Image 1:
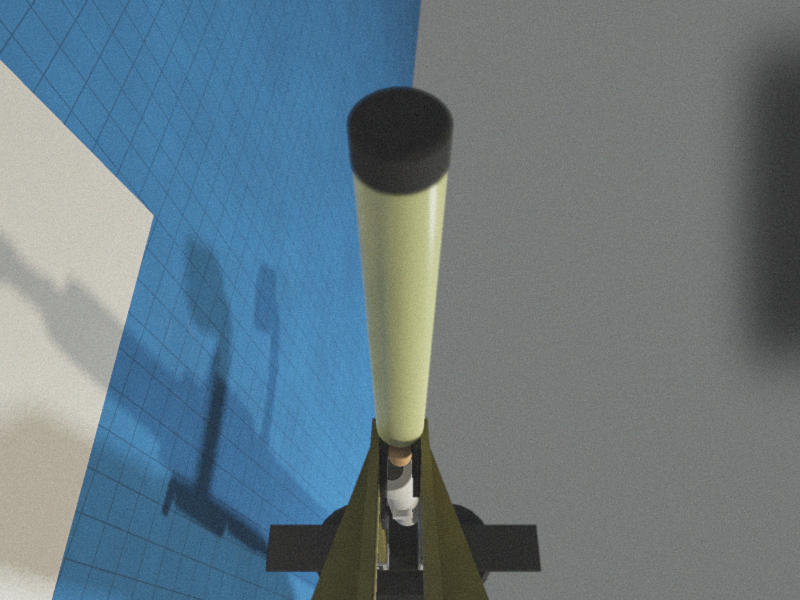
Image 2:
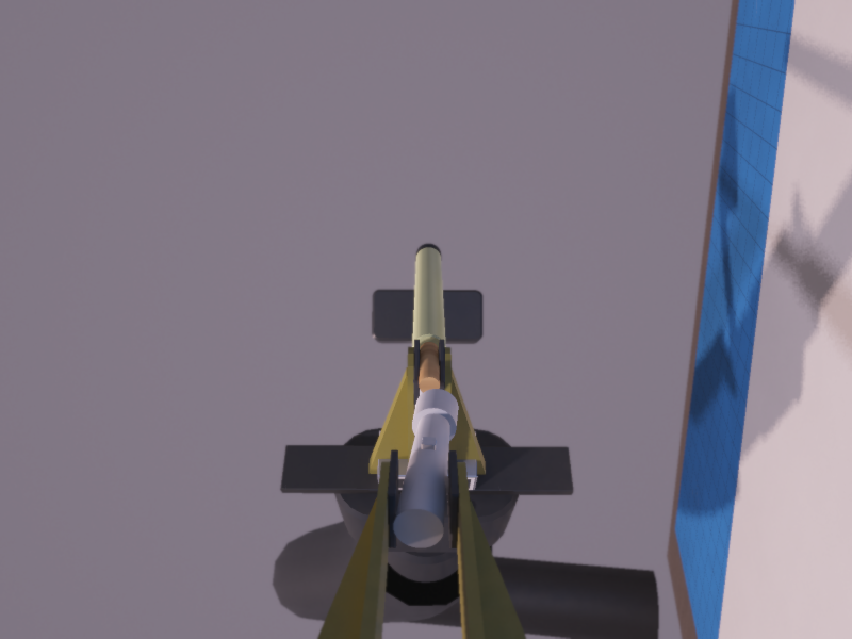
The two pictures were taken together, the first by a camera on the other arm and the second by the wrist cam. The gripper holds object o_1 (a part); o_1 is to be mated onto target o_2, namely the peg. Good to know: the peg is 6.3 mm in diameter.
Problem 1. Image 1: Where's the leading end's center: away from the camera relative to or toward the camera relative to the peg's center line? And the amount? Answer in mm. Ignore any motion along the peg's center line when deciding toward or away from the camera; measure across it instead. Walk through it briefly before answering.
Leading end at (392, 469), peg at (400, 455)
Gap along the axis ≈ 9.7 mm
Pushed straight on, it lands at (391, 458)
Its miss has a component of 3.7 px toward the camera
Scale that way ≈ 3.57 px/mm
Offset = 3.7 / 3.57 = 1.0 mm
Final answer: Toward, 1.0 mm
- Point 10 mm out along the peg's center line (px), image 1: (400, 465)
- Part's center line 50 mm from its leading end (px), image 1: (407, 508)
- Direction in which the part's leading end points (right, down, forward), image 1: [-0.10, -0.52, -0.85]
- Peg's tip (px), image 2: (429, 386)
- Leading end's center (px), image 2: (437, 406)
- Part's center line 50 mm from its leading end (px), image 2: (418, 525)
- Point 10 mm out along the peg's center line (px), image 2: (429, 403)
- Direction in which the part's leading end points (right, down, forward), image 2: [0.10, -0.42, 0.90]
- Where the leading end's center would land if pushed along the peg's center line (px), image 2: (436, 389)
